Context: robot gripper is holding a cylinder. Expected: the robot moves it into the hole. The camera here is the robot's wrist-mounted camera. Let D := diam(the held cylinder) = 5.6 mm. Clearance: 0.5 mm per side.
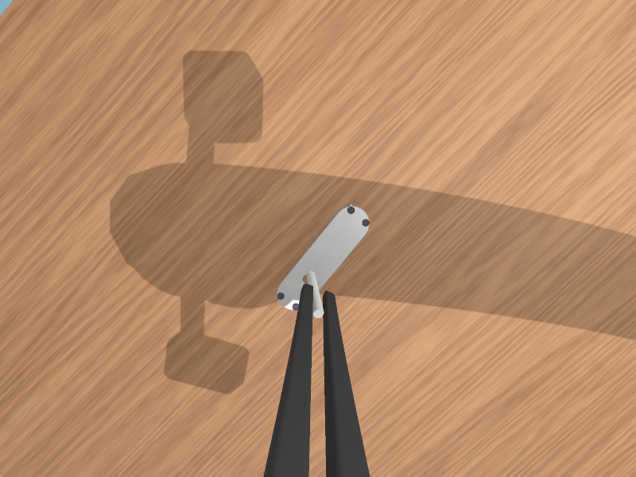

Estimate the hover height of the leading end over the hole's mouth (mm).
3
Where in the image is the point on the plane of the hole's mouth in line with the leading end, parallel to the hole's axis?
(310, 273)
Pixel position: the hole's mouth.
(307, 279)
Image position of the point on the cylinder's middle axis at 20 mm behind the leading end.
(314, 291)
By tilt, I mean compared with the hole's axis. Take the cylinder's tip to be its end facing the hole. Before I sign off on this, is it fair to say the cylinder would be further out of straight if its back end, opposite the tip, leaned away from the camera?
Yes
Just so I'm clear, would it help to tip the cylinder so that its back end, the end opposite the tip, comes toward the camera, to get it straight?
Yes
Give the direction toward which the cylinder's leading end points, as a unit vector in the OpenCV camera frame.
[-0.13, -0.37, 0.92]
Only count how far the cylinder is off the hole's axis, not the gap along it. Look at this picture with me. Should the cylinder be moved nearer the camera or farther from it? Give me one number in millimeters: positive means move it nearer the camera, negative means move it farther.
-4 mm
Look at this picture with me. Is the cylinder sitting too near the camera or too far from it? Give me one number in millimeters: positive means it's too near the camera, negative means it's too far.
+4 mm
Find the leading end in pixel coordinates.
(310, 274)
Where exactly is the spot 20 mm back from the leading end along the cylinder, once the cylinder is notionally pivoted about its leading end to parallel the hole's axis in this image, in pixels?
(312, 285)
